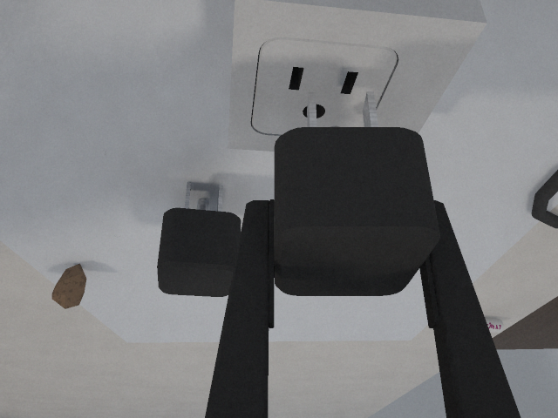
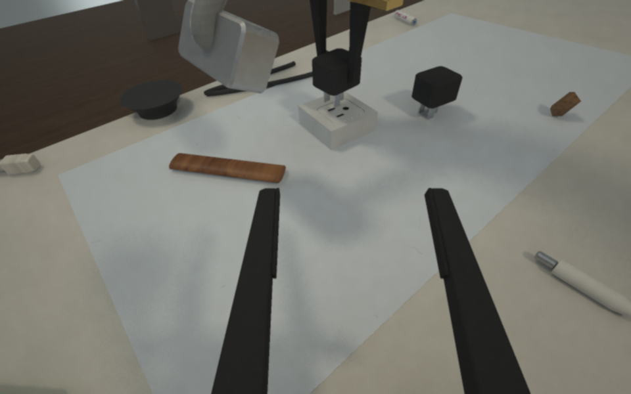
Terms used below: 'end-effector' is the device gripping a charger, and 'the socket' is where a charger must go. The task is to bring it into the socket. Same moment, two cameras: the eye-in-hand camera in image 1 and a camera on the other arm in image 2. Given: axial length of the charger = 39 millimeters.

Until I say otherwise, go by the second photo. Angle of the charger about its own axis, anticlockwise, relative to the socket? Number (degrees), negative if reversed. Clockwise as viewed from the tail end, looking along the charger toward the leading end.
7
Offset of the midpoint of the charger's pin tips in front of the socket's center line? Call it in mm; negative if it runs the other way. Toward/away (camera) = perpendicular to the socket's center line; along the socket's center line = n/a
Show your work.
The second photo: leading end at (335, 101), socket at (340, 110)
The first photo: leading end at (336, 114), socket at (318, 95)
Let g be the gap along the axis, d the offset away from the second photo's camera, and s the offset to the right in the second photo
s ≈ -4.1 mm
In the second photo it looks 7.3 mm out along the axis: 0.86 g + 0.51 d = 7.3
In the first photo it looks 4.0 mm across the axis (right is positive): 0.63 d - 0.78 s = 4.0
Solving: g = 7.7 mm, d = 1.3 mm
=> -1.3
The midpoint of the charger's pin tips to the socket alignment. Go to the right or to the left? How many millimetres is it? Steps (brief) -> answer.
Leading end at (335, 101), socket at (340, 110)
Gap along the axis ≈ 7.7 mm
Pushed straight in, it lands at (335, 109)
Its miss has a component of 4.7 px to the left
Scale that way ≈ 1.14 px/mm
Offset = 4.7 / 1.14 = 4.1 mm
=> Right, 4.1 mm
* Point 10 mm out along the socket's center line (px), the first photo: (320, 128)
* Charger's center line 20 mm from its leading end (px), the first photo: (342, 188)
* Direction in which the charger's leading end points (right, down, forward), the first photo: [0.00, -0.88, 0.48]
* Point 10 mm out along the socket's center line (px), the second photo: (340, 100)
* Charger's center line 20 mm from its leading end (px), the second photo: (336, 80)
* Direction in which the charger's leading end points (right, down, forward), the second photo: [0.04, 0.70, 0.71]
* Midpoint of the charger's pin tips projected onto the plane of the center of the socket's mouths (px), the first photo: (334, 89)
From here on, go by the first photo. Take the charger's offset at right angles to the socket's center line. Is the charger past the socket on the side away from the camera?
No
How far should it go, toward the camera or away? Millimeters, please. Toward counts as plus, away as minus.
-1.6 mm
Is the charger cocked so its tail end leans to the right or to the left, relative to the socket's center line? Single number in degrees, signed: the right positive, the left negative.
0
